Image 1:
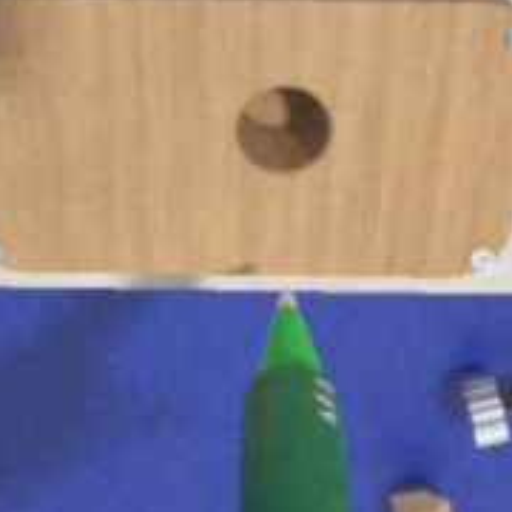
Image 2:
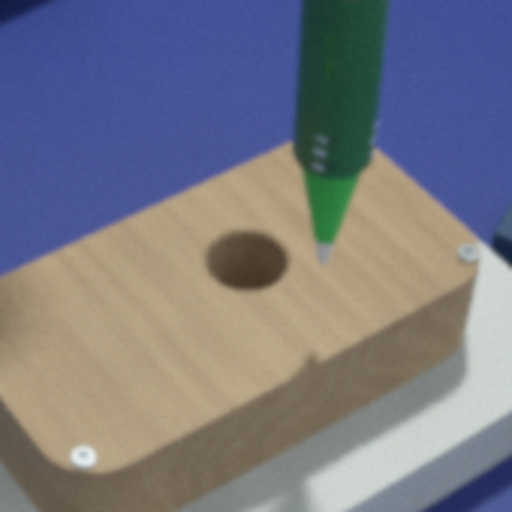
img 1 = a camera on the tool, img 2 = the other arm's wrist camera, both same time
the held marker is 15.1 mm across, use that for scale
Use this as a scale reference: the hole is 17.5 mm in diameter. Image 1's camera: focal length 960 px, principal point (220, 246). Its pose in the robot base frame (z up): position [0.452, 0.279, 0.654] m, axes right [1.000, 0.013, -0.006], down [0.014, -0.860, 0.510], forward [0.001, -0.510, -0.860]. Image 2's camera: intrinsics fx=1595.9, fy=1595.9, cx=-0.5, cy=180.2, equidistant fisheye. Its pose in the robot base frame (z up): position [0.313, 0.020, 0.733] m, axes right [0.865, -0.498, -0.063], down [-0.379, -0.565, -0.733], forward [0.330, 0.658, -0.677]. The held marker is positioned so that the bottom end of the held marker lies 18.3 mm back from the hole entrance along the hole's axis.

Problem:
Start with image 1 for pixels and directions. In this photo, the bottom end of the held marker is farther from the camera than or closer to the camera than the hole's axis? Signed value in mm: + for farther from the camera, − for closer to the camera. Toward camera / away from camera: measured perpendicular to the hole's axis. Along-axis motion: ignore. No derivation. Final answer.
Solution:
23.0
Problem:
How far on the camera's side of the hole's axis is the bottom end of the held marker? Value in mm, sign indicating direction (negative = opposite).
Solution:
-23.0
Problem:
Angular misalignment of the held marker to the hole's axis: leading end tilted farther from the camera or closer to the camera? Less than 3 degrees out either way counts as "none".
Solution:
none
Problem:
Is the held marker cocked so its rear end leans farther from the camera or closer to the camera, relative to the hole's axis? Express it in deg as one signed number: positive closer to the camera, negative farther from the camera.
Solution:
-1
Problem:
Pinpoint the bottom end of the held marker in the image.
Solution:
(286, 290)
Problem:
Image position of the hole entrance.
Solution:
(283, 131)
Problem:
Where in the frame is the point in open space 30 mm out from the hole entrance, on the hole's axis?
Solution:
(292, 208)
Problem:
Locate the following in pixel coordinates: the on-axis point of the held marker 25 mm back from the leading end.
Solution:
(289, 379)
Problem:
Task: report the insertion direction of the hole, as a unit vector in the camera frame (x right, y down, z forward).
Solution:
[0.01, -0.51, 0.86]
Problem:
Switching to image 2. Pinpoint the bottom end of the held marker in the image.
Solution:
(322, 262)
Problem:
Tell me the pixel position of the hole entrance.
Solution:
(246, 259)
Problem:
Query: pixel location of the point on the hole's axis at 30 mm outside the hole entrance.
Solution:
(253, 154)
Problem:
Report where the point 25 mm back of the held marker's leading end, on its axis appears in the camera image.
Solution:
(331, 172)
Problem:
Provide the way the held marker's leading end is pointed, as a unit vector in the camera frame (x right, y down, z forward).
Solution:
[0.08, 0.71, 0.70]
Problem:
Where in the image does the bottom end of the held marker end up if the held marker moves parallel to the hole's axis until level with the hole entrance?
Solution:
(315, 324)
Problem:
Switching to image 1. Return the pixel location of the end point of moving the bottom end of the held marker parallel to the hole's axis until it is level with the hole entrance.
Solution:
(281, 239)
